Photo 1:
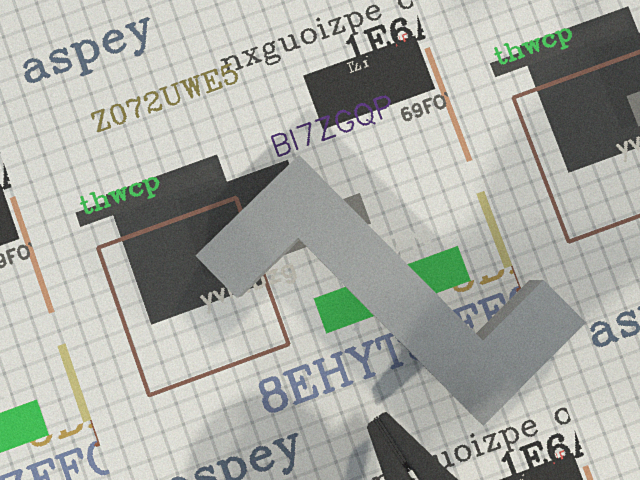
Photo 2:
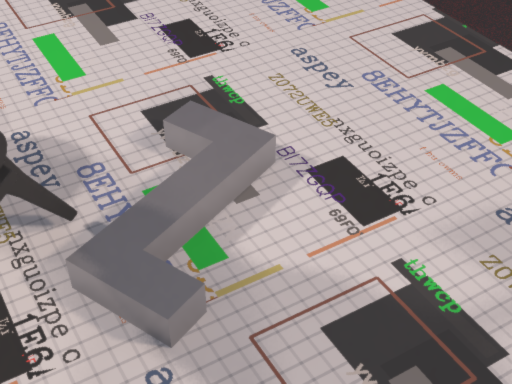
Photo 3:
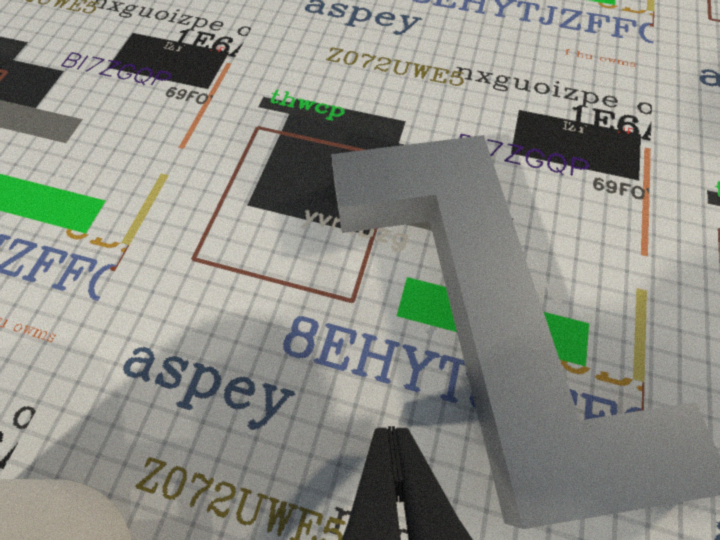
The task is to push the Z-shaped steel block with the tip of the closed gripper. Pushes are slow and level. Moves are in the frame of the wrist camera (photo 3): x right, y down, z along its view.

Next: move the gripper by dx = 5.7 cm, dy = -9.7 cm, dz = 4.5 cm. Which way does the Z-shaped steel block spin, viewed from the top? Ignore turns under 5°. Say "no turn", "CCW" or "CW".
CW
